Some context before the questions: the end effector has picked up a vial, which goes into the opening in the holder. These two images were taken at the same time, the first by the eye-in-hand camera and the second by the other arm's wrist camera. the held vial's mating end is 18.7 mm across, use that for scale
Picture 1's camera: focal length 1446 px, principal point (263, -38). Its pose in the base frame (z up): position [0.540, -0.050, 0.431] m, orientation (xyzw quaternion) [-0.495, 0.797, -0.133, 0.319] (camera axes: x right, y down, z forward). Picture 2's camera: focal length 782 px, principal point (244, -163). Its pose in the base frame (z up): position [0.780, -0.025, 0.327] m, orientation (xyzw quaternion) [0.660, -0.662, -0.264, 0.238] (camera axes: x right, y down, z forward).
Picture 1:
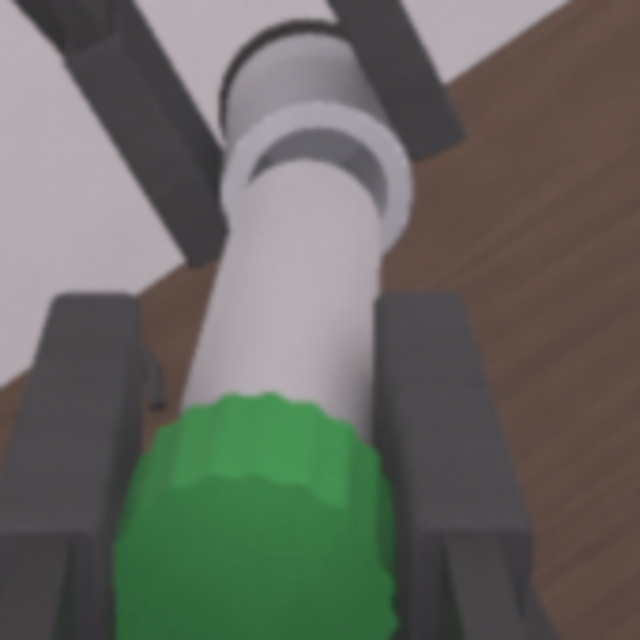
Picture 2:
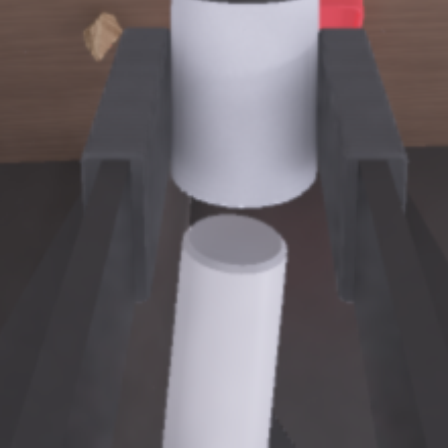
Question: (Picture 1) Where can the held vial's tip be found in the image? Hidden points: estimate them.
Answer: (307, 226)
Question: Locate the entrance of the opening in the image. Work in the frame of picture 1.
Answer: (317, 194)
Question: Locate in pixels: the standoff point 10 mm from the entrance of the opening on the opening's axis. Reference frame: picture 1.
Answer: (320, 223)
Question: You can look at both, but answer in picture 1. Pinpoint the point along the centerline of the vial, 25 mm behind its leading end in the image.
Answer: (293, 316)
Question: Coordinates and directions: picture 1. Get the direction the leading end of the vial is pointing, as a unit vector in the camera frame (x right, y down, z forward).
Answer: [0.09, -0.23, 0.97]
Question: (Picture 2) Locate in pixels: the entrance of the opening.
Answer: (243, 170)
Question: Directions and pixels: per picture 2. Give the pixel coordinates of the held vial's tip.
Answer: (235, 238)
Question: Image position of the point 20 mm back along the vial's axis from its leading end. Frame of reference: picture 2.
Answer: (224, 348)
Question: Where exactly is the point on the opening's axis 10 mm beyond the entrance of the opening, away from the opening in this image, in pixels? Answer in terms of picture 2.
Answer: (243, 224)
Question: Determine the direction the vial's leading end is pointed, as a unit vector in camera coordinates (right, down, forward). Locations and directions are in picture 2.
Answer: [0.10, -1.00, -0.01]
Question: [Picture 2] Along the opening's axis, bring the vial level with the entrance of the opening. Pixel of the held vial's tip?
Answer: (235, 173)
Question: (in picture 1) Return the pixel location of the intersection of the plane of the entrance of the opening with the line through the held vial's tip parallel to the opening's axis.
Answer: (304, 191)
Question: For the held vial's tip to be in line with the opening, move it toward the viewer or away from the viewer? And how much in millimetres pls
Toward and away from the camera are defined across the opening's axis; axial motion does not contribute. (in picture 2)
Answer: Away, 1 mm
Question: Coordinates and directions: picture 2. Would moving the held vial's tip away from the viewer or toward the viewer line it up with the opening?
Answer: Away
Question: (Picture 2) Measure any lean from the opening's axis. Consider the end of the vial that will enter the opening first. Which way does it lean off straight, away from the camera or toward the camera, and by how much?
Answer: Away from the camera, 2°
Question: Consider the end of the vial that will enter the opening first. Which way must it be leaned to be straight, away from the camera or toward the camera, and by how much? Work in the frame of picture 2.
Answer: Toward the camera, 2°
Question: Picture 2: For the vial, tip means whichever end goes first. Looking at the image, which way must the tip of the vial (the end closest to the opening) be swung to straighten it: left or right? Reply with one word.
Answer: left
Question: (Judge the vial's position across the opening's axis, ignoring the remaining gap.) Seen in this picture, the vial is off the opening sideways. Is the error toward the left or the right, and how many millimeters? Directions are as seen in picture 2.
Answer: Toward the left, 1 mm
